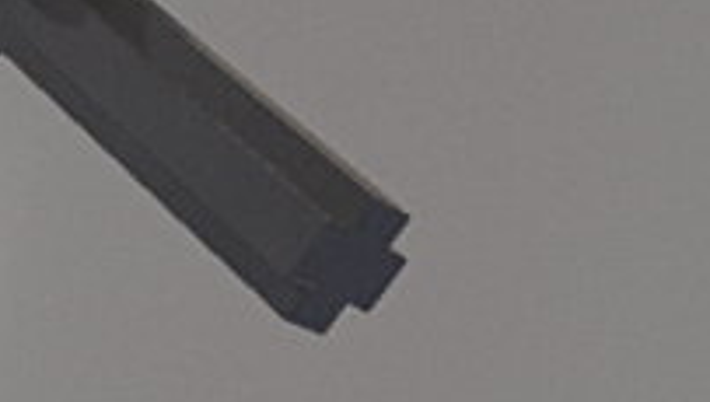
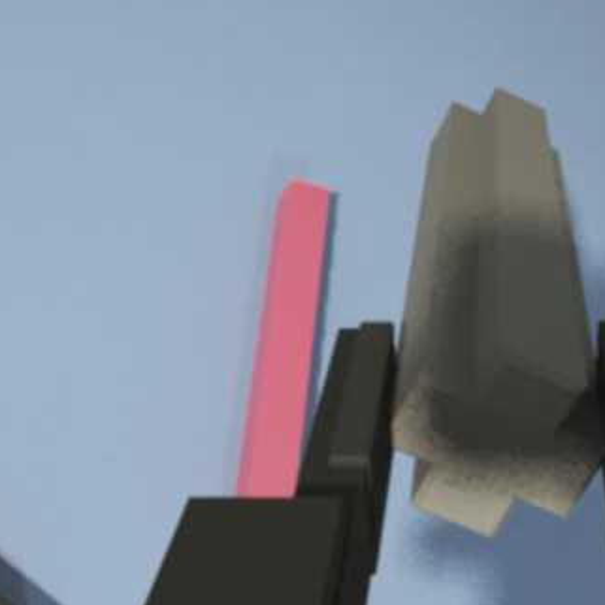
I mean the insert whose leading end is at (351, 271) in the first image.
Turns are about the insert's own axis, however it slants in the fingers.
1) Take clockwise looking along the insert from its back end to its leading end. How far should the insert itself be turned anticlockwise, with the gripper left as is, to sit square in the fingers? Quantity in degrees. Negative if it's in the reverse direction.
27
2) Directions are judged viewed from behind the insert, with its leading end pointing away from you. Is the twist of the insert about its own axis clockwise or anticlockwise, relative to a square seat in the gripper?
clockwise
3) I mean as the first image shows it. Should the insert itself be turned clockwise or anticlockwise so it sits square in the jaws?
clockwise
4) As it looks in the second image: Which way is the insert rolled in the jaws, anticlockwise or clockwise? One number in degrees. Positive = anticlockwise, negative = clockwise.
-27
